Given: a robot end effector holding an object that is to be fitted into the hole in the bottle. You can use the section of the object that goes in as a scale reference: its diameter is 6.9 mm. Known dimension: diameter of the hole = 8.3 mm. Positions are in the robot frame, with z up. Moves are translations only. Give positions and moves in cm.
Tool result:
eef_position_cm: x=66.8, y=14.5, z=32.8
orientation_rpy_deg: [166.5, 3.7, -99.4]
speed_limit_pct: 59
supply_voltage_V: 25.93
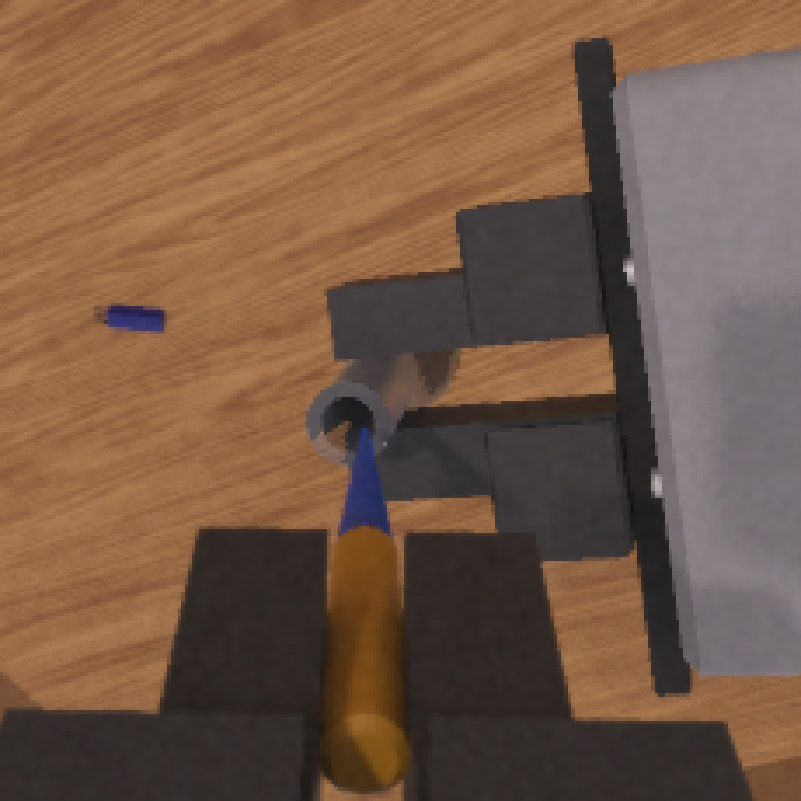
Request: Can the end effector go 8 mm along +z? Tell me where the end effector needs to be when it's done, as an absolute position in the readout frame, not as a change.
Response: x=66.8, y=14.5, z=33.6
